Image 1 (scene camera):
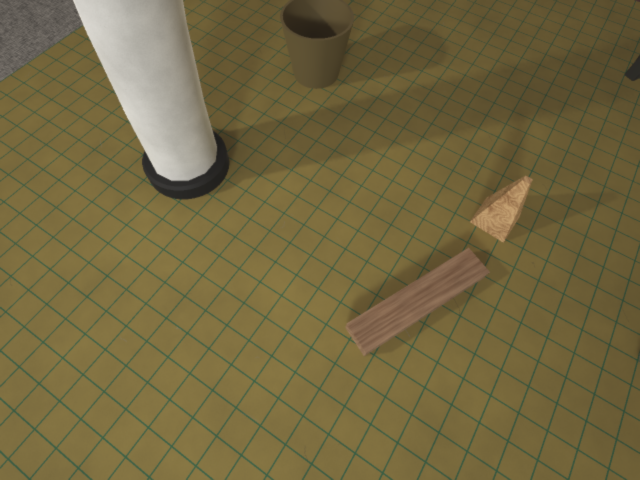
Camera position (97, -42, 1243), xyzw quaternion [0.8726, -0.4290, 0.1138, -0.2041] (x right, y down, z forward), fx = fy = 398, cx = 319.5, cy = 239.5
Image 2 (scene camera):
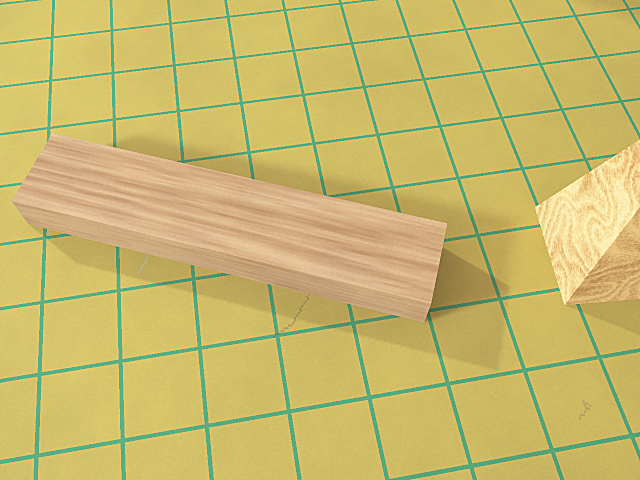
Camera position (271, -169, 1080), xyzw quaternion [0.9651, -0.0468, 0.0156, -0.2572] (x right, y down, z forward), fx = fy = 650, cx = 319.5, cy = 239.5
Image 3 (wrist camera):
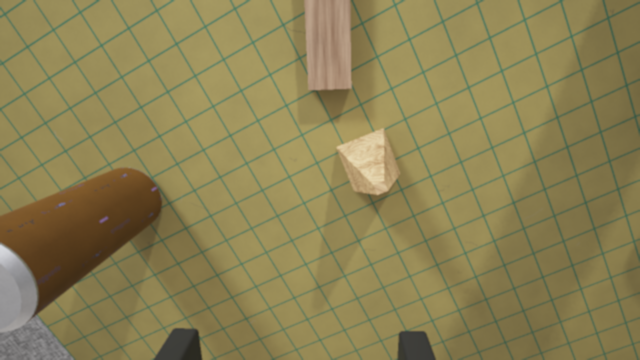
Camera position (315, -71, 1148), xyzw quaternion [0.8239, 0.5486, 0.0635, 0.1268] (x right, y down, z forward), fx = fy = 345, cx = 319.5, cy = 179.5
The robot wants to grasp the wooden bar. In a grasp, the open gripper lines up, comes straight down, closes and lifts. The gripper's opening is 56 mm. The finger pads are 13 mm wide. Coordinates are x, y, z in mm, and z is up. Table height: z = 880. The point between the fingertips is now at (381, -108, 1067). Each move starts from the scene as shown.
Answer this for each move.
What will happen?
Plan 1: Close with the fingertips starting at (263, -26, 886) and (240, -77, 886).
It's held firmly, and lifts cleanly.
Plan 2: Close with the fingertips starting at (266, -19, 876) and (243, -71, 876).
A finger hits the table on the way in.
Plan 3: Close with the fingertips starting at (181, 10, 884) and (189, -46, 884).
It slips out as the fingers close.
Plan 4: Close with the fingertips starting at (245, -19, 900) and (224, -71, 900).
The fingers miss it, and close on air.
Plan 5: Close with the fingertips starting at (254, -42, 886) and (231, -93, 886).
A finger hits the wooden bar on the way in.
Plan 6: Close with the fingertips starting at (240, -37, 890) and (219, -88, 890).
A finger hits the wooden bar on the way in.
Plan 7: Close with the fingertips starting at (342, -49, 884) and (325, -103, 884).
The fingers miss it, and close on air.
